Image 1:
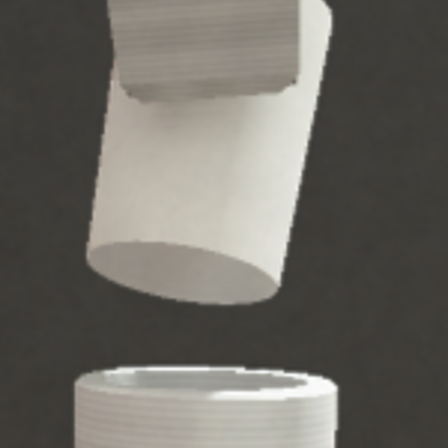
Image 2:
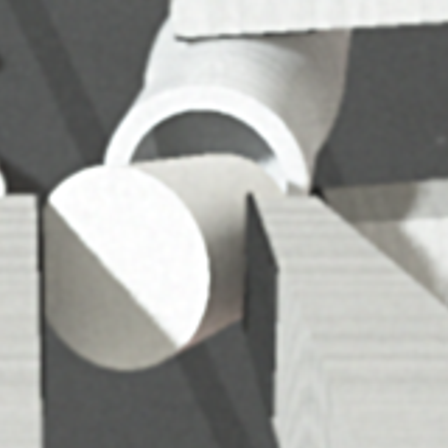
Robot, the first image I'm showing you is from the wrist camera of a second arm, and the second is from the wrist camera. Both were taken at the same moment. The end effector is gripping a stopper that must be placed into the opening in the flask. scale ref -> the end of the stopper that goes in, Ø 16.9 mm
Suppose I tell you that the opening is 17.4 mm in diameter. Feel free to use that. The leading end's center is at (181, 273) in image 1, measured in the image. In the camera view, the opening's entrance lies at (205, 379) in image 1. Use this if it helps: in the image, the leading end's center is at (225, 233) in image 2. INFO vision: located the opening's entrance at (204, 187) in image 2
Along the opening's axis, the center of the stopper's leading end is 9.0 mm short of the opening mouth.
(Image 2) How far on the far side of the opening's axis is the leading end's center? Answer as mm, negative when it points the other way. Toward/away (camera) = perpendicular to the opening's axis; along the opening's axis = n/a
1
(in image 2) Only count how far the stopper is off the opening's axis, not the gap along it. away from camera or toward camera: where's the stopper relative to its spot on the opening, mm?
away from camera, 1 mm
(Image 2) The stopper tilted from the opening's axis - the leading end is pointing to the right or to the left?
Right
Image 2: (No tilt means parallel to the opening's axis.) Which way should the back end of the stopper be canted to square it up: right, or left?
It should be canted right.
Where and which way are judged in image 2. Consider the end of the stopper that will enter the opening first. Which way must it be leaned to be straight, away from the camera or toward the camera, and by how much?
Toward the camera, 2°
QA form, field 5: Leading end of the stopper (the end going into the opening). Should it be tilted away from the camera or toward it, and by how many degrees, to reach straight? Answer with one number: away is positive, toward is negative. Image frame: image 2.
-2°
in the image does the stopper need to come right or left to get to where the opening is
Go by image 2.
left
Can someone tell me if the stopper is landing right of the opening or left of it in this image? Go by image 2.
It's landing right of it.
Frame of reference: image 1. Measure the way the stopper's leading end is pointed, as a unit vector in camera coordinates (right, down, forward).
[-0.17, 0.95, -0.26]
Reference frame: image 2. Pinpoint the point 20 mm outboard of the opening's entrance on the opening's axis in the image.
(182, 244)
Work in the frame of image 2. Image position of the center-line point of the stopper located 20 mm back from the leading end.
(136, 261)
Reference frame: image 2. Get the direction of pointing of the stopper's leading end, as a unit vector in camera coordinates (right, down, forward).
[0.51, 0.06, 0.86]
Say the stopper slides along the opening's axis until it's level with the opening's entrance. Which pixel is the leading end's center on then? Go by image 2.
(233, 207)
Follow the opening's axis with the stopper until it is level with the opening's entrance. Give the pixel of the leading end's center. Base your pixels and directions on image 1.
(179, 382)
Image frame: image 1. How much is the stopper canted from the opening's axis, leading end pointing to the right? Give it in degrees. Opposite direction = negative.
-8
